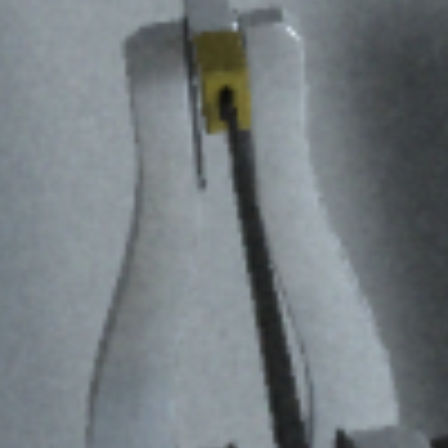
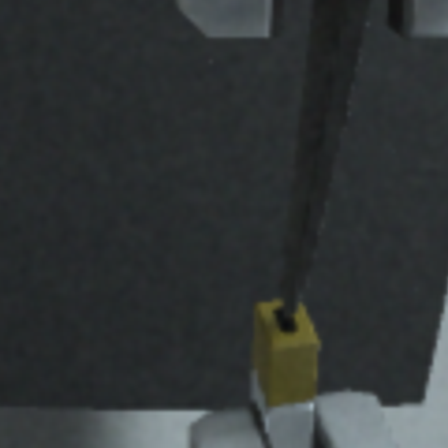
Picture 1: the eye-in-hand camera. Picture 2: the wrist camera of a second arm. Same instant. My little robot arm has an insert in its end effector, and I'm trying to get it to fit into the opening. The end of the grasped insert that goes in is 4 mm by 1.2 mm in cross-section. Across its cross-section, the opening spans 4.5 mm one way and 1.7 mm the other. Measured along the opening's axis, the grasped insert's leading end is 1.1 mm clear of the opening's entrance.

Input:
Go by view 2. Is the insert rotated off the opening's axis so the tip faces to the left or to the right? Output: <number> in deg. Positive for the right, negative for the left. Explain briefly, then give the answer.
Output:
Tip at (286, 311)
30 mm back along its center line: (329, 68)
If it were straight, that would be at (290, 10)
The difference has a component of 37.5 px to the right
At about 12.66 px/mm, that's 37.5 / 12.66 = 3.0 mm
Its back end leans asin(3.0 / 30) = 6° that way, so its tip points to the left
Answer: -6
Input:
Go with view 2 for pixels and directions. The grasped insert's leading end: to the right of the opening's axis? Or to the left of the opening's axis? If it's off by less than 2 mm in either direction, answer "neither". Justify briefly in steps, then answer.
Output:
Tip at (286, 311), opening at (285, 320)
Gap along the axis ≈ 1.1 mm
Pushed straight in, it lands at (285, 320)
Its miss has a component of 0.3 px to the right
Scale that way ≈ 10.66 px/mm
Offset = 0.3 / 10.66 = 0.0 mm
Answer: neither
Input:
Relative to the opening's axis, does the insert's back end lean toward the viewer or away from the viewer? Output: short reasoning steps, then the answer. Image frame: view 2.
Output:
If it were straight, the insert would be seen about 54° from end-on
It's seen about 38° from end-on
Its back end leans 54 - 38 = 16° toward the viewer, so its tip points away from the viewer
Answer: toward
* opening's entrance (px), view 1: (227, 104)
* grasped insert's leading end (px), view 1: (228, 111)
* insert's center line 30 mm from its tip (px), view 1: (282, 396)
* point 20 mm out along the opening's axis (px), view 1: (255, 244)
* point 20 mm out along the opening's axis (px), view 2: (289, 131)
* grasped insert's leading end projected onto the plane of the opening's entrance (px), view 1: (227, 104)
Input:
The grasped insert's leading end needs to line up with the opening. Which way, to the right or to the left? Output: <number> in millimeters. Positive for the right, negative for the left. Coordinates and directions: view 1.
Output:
0.0
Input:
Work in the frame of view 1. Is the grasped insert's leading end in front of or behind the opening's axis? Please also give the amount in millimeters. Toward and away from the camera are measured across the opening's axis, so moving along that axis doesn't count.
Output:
0.0 mm
